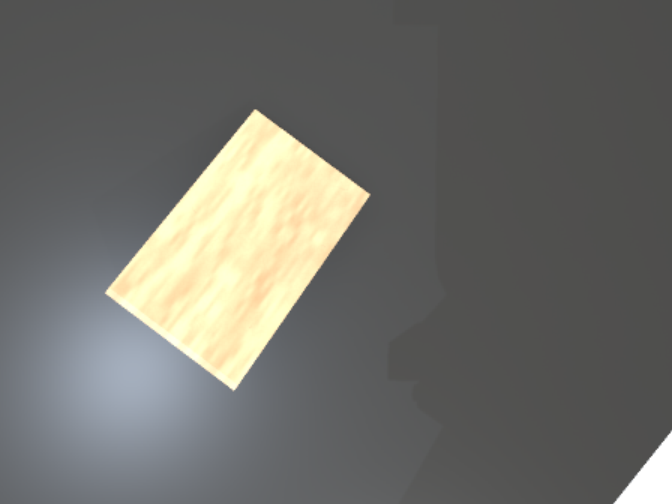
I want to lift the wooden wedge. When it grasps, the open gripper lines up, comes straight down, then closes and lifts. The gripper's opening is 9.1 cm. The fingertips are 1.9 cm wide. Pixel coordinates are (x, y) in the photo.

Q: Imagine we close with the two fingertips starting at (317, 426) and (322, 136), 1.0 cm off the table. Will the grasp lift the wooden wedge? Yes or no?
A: No
